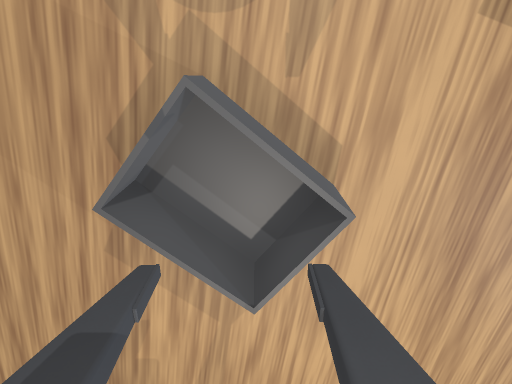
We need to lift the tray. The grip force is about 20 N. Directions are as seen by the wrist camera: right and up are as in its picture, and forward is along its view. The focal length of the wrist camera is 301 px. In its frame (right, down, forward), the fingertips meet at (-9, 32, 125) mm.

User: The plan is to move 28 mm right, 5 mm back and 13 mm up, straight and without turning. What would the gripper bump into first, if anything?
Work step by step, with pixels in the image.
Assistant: Path of the gripper's tip: (234, 269) to (304, 239)
Height above the table: 122 mm to 122 mm
Nothing is in the way.
Answer: Nothing
